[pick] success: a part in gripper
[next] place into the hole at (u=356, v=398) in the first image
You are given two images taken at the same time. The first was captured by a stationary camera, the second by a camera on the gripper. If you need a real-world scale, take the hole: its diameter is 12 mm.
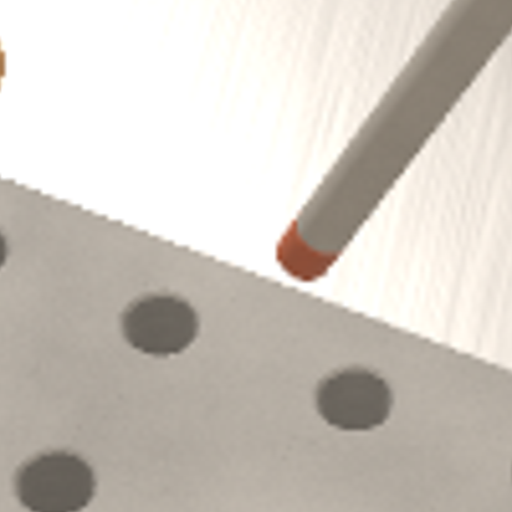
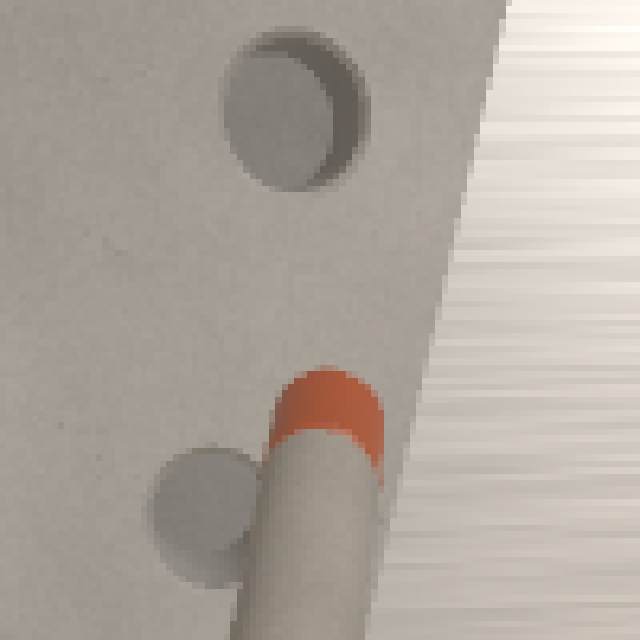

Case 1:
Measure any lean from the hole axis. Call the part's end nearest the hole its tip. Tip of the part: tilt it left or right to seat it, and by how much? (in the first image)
Right by 16.2°
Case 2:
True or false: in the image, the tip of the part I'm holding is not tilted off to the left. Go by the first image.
False
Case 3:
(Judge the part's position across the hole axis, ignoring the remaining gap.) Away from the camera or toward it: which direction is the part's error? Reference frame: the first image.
Away from the camera.
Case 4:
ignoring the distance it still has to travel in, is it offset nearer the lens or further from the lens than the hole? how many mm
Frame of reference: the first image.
further from the lens, 10 mm
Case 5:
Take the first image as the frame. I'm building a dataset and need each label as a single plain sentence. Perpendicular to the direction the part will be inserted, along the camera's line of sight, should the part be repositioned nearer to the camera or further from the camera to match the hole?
It should be repositioned nearer to the camera.
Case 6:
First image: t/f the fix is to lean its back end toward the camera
false
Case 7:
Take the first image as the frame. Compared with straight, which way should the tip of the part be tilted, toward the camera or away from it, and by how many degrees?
Toward the camera, 13.7°
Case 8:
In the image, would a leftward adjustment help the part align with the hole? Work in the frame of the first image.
No
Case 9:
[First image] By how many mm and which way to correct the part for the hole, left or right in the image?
9 mm right
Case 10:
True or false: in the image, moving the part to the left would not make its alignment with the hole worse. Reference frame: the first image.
False
